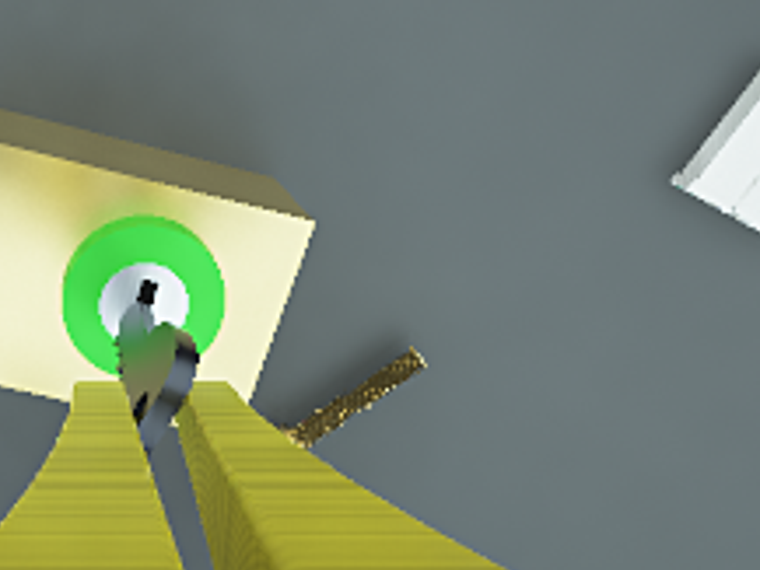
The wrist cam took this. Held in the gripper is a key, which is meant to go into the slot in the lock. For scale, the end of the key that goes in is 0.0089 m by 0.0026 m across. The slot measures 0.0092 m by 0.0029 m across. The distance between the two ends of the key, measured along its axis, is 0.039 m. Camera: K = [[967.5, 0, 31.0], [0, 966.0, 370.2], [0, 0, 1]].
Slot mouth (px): [143, 305]
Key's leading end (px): [129, 319]
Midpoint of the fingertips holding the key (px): [149, 401]
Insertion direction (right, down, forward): [0.03, -0.40, 0.91]
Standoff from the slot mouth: 1.3 mm
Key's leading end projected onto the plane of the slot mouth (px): [128, 317]
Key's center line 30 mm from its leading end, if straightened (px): [143, 395]
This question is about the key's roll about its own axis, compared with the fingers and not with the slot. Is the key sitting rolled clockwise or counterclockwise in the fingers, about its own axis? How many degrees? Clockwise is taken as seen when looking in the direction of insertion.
Clockwise, 29°
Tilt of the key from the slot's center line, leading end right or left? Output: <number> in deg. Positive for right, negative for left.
-1
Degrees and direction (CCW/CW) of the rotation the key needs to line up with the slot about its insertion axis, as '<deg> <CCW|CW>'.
15 CCW
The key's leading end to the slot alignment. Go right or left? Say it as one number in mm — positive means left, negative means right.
-2.9
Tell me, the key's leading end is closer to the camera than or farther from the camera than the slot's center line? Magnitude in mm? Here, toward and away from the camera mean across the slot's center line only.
Farther, 1.4 mm
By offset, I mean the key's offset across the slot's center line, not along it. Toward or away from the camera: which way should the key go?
Toward the camera
